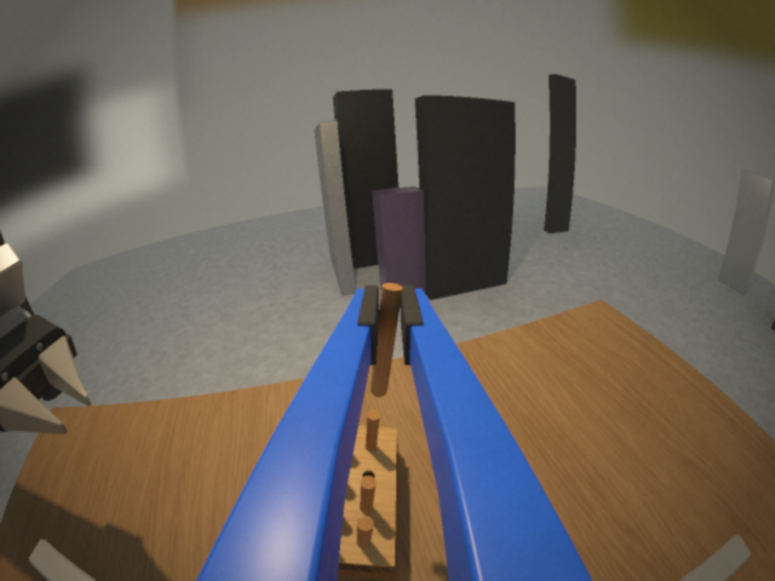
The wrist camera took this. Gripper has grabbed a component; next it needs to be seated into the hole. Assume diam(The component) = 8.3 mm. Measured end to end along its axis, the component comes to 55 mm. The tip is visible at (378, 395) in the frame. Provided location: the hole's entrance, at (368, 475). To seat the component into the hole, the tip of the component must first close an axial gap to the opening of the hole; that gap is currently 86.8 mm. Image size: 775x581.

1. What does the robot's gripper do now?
Tilt the component's rear end 8° nearer to the camera, pivoting on its tip. Shift the component 1.2 mm to the left and 1.4 mm further from the camera. Then push it straight in.
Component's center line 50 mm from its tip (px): (390, 298)
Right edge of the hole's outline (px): (375, 476)
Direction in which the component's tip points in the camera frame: [-0.12, 0.93, 0.34]
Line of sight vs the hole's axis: 27°
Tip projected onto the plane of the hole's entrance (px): (370, 477)
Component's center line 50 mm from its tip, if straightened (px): (386, 306)
